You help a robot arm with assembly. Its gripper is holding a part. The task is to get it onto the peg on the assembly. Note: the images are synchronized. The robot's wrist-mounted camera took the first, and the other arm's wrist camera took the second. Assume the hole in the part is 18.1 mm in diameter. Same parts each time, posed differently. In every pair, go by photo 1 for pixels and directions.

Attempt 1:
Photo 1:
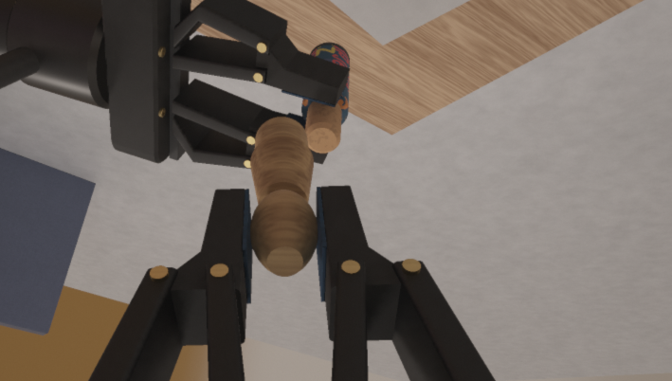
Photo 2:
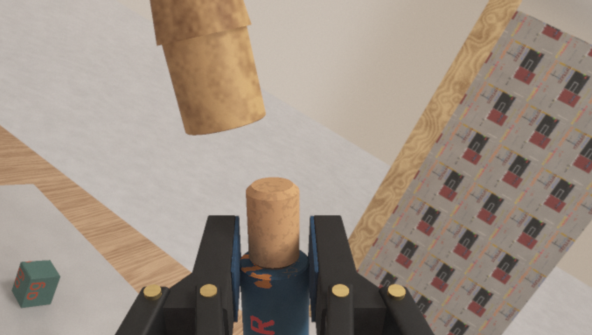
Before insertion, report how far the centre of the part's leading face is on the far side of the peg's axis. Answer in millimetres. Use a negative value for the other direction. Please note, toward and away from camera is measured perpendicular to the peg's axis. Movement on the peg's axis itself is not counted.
-12.2
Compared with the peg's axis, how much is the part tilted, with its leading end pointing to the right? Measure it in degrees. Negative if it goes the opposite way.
-5
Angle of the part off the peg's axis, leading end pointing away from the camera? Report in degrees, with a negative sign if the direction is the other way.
11
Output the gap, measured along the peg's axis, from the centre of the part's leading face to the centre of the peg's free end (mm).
24.5 mm

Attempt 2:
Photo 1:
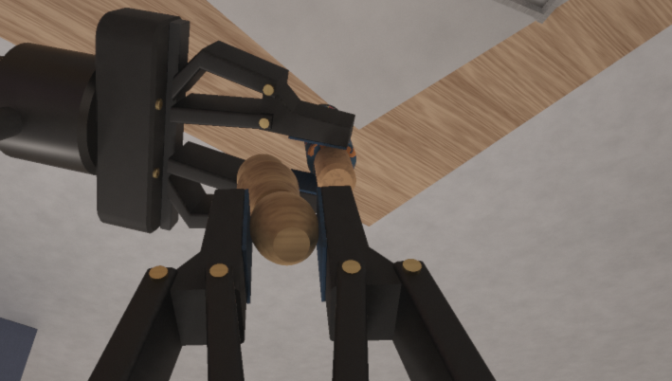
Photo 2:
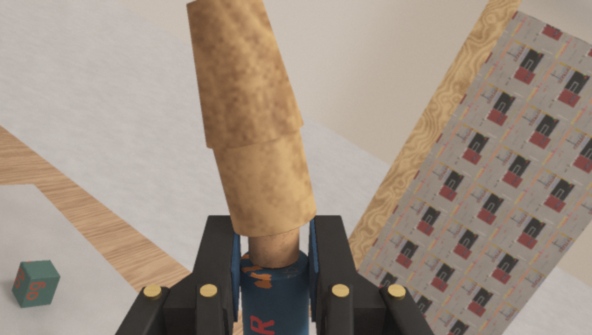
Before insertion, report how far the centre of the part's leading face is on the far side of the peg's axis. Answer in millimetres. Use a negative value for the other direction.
-6.4
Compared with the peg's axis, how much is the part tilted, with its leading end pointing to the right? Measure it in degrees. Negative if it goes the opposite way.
-8
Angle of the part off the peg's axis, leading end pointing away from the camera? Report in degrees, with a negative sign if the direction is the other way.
10
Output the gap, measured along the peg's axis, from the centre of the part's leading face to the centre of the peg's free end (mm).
3.1 mm

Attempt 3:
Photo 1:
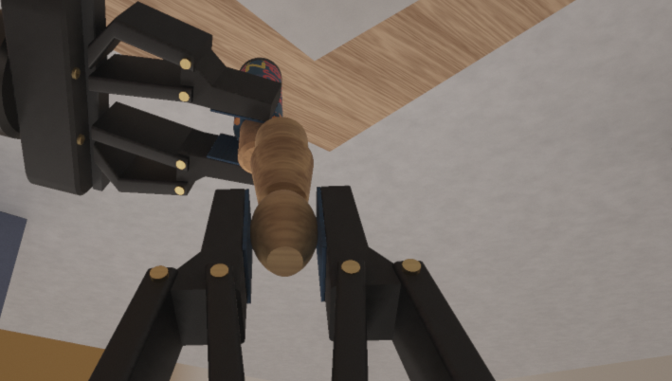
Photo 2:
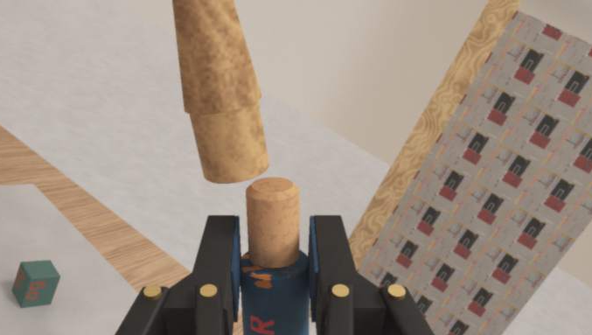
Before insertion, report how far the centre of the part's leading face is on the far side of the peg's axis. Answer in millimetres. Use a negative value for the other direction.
-10.3
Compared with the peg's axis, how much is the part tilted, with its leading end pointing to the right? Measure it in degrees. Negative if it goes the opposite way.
0
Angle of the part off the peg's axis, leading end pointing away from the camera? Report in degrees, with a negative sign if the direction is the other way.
8
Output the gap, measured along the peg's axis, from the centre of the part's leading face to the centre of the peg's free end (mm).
1.8 mm
